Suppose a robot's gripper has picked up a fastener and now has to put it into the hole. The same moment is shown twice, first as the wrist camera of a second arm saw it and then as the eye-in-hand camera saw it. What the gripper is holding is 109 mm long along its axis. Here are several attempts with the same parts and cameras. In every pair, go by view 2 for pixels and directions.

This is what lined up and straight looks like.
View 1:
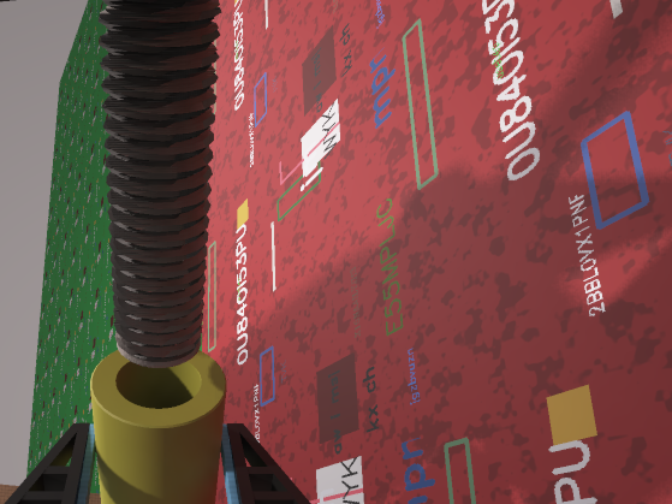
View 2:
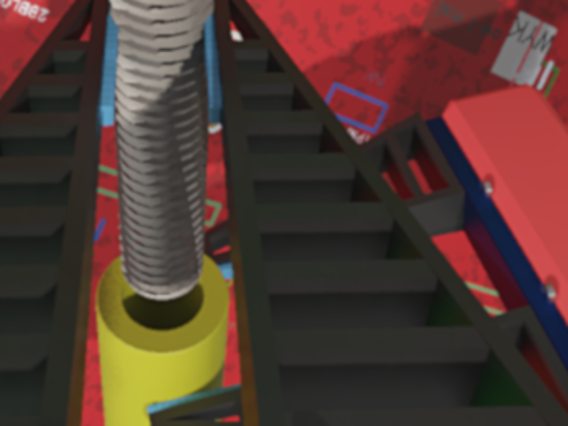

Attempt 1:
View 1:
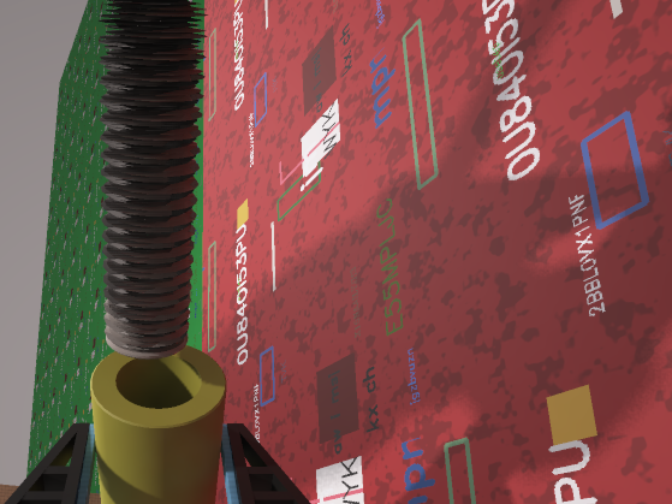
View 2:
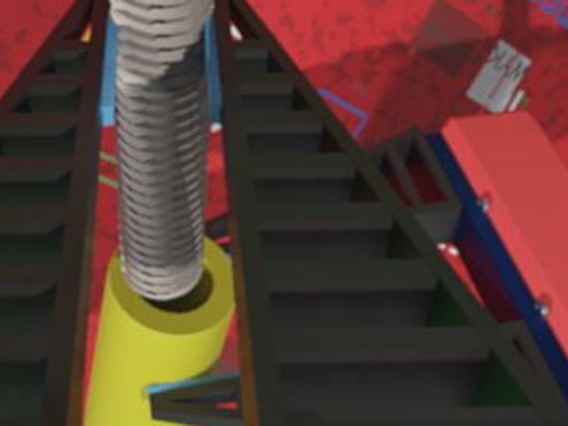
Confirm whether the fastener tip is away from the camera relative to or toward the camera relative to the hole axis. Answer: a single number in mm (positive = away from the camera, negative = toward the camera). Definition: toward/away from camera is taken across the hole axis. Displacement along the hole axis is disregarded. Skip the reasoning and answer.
-4.1
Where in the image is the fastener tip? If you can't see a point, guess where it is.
[162, 265]

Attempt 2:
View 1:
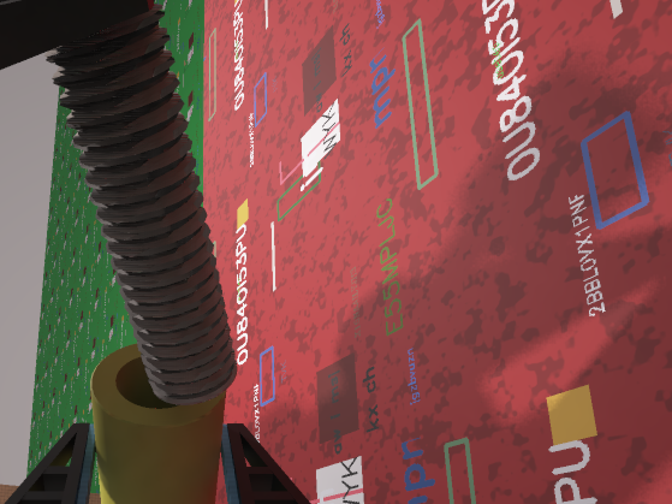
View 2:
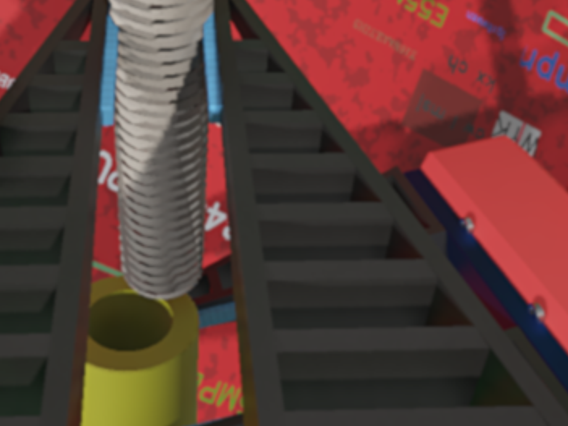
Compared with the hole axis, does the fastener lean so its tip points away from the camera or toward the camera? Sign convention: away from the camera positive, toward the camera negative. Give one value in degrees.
+14
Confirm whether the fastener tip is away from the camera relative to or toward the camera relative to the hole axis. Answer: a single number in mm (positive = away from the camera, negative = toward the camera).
+9.0
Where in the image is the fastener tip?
[162, 265]

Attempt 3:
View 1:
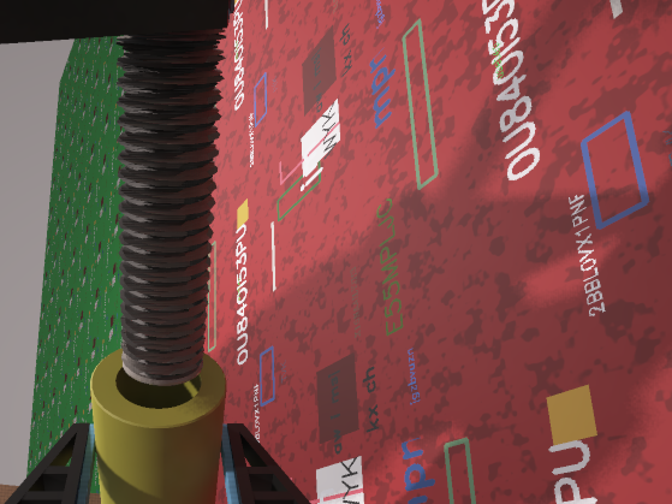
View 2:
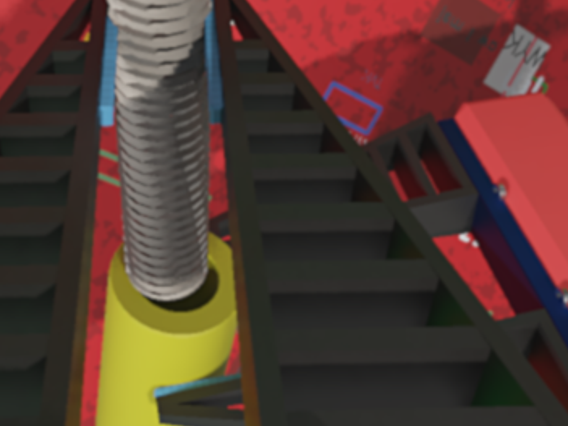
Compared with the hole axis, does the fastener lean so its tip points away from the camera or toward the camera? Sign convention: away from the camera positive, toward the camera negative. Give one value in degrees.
+1
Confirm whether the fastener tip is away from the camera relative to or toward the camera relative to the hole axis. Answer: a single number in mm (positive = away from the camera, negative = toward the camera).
+0.2
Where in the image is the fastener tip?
[167, 266]
